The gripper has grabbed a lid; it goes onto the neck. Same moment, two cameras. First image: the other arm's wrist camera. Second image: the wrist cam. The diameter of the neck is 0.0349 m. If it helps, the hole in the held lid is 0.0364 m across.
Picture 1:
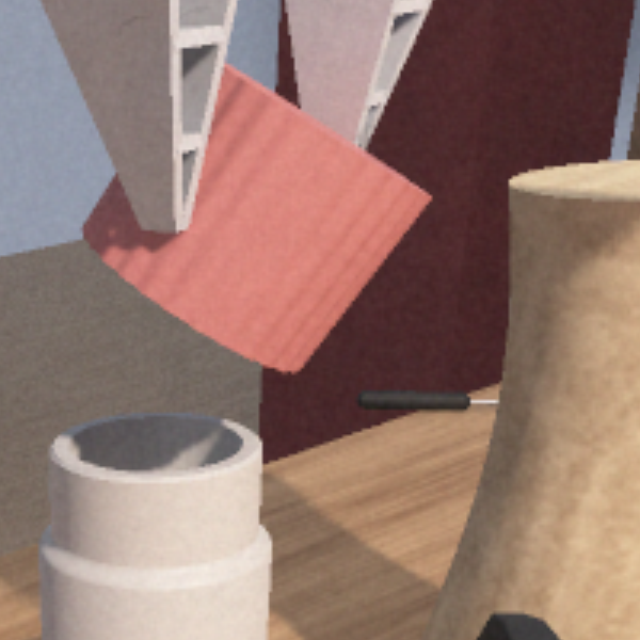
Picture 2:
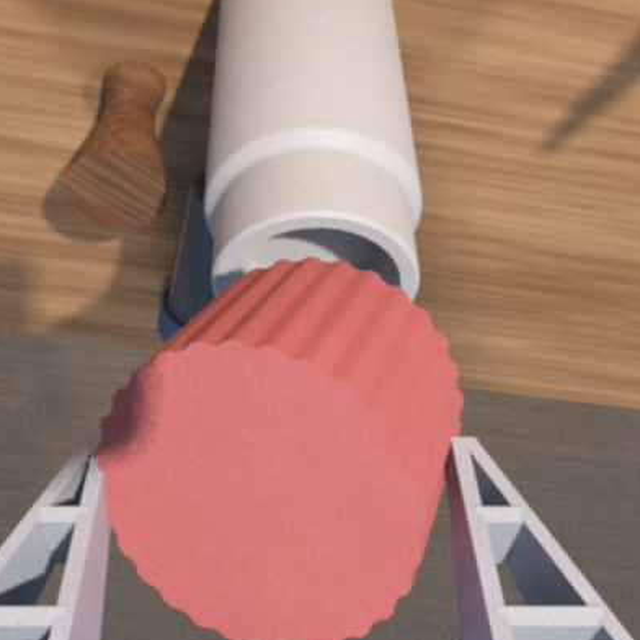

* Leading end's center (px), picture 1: (190, 297)
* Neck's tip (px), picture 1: (154, 442)
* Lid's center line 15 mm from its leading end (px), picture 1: (250, 210)
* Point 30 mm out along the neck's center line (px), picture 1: (156, 260)
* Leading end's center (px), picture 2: (322, 390)
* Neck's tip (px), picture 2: (315, 287)
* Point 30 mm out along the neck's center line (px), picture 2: (320, 445)
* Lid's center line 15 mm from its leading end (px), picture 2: (289, 441)
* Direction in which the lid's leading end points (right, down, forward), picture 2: [0.32, -0.29, 0.90]
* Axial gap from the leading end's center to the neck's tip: 24.9 mm
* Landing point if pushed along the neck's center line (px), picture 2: (317, 261)
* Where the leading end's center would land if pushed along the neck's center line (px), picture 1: (187, 449)
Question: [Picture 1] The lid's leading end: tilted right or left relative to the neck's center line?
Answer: Left
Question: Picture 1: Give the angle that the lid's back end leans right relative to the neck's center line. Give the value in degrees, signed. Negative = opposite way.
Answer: 34
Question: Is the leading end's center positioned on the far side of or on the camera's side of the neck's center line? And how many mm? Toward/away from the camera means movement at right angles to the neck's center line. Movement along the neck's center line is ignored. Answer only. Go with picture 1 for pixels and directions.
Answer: 3.8 mm to the camera's side
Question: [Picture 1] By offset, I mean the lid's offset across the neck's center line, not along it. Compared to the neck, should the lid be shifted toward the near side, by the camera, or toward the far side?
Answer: Toward the far side, 3.8 mm.
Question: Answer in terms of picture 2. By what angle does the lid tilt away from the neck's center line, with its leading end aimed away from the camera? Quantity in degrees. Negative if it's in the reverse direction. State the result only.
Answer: 30
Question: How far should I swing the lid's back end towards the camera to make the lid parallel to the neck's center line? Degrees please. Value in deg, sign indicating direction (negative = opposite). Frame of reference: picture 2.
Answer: -30
